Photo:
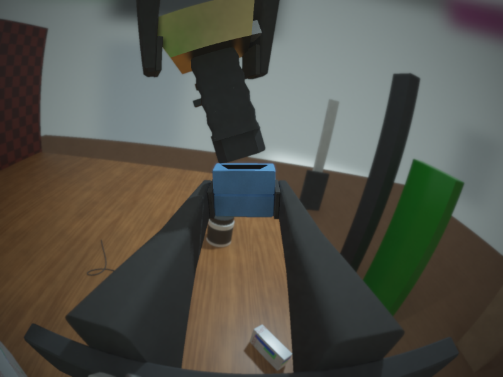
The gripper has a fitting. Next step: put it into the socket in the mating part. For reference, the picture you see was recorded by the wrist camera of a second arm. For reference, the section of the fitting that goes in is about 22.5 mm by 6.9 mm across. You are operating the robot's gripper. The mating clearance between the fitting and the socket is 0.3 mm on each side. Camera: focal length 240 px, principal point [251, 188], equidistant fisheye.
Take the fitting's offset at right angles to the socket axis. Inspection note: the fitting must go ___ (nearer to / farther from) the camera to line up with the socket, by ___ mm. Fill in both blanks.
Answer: Farther from, 4.9 mm
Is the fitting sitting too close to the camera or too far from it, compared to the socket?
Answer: Too close
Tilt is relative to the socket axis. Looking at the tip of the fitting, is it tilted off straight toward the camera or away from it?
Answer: Toward
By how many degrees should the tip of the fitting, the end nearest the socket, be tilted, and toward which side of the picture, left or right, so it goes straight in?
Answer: 16° to the left
